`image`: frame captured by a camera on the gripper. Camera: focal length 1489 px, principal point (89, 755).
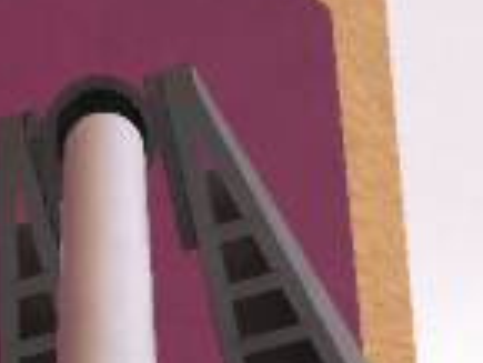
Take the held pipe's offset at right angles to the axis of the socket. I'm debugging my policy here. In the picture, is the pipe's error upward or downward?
Downward

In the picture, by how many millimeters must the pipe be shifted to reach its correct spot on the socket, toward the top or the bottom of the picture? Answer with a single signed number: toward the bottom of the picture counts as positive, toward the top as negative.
-1.4 mm

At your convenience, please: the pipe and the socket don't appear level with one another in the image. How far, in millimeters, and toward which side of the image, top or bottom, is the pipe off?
Toward the bottom, 1.4 mm

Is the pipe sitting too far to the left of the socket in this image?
No

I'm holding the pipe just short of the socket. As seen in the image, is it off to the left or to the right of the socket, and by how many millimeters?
To the right, 0.7 mm

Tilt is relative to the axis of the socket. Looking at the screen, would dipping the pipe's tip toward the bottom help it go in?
Yes

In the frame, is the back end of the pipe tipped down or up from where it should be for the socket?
down

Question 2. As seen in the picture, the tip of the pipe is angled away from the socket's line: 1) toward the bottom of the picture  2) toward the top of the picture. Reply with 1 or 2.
2
